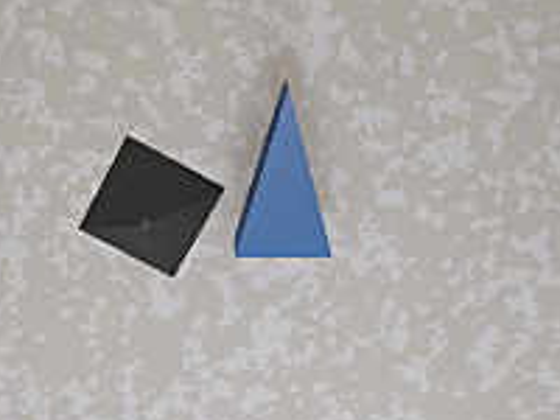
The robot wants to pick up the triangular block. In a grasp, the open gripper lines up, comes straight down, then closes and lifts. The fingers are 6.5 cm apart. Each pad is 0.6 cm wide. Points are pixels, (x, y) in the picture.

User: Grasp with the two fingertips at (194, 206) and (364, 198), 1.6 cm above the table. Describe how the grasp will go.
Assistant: It's held firmly, and lifts cleanly.
